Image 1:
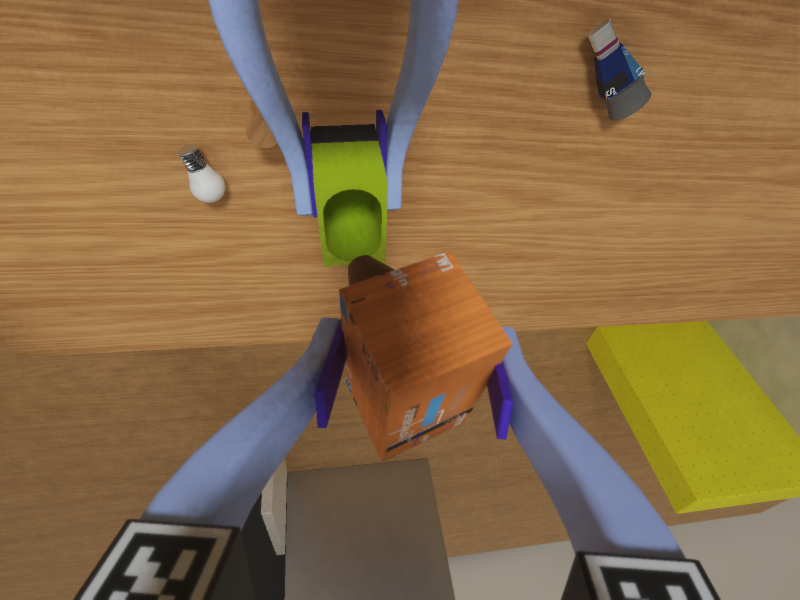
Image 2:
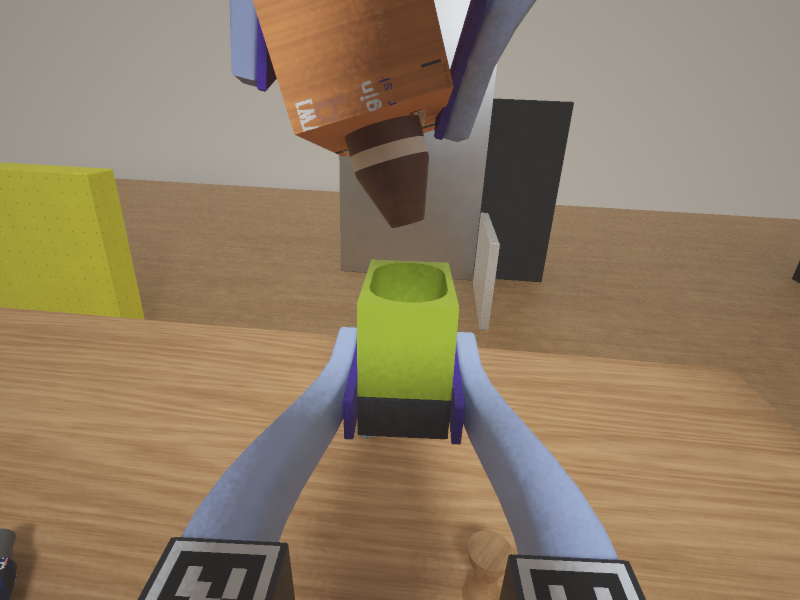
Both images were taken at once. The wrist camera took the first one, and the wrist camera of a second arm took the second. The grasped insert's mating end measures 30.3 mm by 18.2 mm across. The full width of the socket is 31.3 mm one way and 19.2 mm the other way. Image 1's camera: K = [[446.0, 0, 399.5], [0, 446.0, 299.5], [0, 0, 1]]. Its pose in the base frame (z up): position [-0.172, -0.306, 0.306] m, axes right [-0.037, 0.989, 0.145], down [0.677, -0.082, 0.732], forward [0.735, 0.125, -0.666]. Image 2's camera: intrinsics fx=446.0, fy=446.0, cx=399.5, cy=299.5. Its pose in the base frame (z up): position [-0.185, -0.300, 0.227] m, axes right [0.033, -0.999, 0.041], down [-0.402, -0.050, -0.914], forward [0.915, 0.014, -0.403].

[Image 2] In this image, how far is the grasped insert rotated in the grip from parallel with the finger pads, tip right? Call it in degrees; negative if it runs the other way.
29
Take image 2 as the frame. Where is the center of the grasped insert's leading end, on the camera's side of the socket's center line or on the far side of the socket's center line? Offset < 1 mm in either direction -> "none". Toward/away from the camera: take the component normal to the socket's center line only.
far side
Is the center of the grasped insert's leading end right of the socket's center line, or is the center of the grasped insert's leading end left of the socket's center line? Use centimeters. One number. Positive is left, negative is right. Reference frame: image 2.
0.09
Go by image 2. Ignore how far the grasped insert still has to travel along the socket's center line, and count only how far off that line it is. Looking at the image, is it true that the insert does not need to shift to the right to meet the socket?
No
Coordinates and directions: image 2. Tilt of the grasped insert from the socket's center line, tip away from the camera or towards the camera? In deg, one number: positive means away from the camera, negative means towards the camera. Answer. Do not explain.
-8
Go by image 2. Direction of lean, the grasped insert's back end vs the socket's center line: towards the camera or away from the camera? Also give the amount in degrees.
away, 8°
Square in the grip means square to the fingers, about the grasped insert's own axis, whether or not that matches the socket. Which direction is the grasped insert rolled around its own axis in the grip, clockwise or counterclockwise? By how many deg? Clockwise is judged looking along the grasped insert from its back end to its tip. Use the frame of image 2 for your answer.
clockwise, 5°
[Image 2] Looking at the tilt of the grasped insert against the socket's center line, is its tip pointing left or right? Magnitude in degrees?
right, 17°
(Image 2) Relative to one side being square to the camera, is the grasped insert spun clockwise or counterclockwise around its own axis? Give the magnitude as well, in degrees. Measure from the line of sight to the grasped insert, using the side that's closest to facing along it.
clockwise, 2°
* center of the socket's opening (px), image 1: [353, 228]
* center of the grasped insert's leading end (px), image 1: [360, 269]
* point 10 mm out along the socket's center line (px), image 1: [356, 248]
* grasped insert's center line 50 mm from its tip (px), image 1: [431, 403]
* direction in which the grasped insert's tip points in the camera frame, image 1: [-0.44, -0.77, 0.46]
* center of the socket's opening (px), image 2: [409, 280]
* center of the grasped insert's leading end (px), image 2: [408, 222]
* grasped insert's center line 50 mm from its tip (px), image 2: [352, 15]
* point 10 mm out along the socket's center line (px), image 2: [410, 242]
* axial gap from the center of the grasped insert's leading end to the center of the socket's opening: 1.36 cm
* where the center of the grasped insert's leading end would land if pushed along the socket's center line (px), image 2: [406, 272]
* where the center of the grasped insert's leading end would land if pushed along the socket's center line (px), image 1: [356, 241]
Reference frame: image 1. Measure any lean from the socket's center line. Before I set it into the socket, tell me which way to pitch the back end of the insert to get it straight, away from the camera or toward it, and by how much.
Toward the camera by 9°
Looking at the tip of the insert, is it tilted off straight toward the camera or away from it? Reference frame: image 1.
Toward
